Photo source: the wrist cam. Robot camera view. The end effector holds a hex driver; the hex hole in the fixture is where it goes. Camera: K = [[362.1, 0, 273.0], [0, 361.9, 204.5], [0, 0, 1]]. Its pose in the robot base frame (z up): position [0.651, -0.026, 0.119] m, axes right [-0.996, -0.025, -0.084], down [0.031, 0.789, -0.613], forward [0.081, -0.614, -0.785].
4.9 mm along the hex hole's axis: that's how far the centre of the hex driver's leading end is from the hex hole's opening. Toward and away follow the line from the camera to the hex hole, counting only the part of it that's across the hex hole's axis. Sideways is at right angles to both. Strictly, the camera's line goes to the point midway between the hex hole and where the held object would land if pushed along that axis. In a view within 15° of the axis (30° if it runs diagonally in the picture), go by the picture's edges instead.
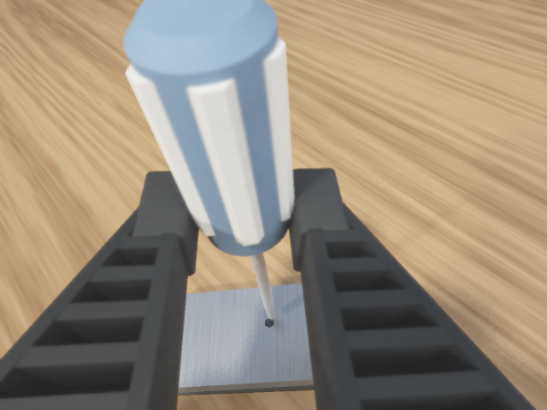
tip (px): (271, 315)
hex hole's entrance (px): (269, 322)
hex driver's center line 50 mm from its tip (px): (257, 259)
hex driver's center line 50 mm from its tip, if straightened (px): (244, 254)
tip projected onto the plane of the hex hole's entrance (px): (273, 319)
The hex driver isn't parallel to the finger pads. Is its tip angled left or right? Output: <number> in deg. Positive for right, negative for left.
7
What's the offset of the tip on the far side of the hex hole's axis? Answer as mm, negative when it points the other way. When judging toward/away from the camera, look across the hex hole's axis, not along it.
0
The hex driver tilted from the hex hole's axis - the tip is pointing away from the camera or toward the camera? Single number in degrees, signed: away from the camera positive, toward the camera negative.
4
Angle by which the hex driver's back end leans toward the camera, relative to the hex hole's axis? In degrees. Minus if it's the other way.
4
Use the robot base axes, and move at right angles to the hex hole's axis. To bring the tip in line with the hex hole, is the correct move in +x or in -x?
+x
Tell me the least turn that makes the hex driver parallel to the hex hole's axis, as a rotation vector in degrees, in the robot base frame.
[2, 5, 0]
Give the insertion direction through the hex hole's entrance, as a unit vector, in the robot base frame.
[-0.08, 0.00, -1.00]
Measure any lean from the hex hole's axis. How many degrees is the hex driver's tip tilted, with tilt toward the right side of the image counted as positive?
-3°
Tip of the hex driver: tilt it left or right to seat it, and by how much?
Right by 3°
